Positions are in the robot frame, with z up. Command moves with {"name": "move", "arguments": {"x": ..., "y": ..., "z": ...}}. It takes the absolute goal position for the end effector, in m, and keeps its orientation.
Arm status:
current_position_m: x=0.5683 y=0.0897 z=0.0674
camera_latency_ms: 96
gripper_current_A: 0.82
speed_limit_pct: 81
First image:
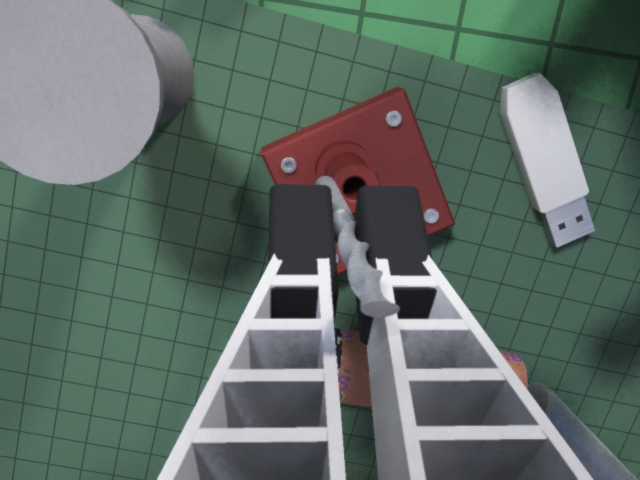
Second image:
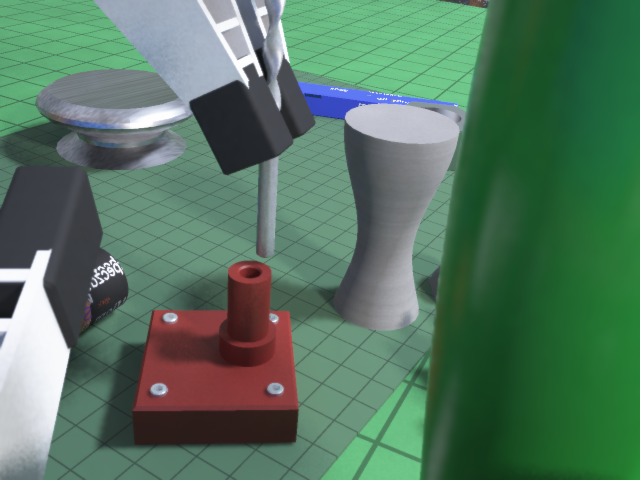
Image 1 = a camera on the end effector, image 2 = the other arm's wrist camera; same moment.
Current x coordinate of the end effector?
0.5683
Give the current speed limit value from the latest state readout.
81%
